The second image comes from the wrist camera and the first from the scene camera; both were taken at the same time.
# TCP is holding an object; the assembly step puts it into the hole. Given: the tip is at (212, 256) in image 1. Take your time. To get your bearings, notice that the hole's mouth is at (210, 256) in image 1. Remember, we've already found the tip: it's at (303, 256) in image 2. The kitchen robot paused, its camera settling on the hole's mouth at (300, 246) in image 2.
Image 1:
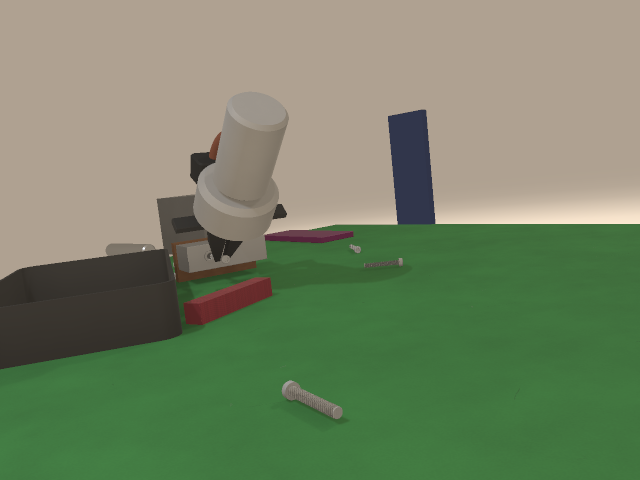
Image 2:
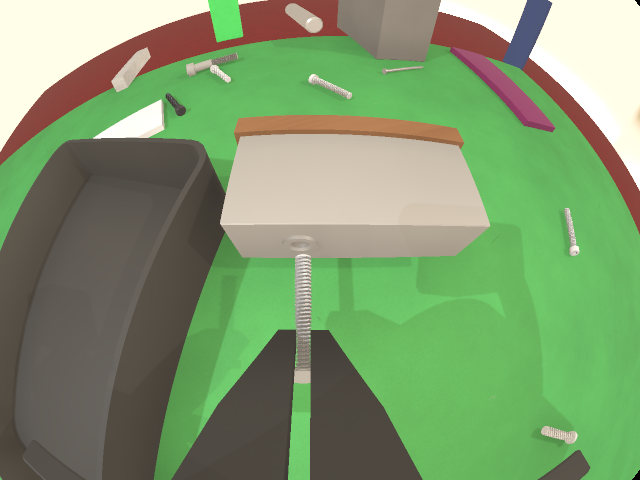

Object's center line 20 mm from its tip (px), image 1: (219, 258)
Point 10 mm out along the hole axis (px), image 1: (213, 257)
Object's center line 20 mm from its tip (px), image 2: (303, 324)
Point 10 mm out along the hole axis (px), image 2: (299, 278)
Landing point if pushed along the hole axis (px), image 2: (303, 246)
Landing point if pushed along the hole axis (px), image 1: (211, 255)
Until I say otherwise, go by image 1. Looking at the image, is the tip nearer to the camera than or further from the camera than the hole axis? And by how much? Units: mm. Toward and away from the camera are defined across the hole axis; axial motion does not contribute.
0.8 mm further
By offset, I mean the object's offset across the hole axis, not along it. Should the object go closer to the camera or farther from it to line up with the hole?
Closer
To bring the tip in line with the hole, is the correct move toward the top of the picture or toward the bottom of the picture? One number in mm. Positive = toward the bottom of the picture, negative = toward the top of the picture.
0.5
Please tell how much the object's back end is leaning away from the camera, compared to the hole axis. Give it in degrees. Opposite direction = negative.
1
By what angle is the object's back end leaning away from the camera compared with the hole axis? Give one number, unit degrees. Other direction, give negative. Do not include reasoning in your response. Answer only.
1
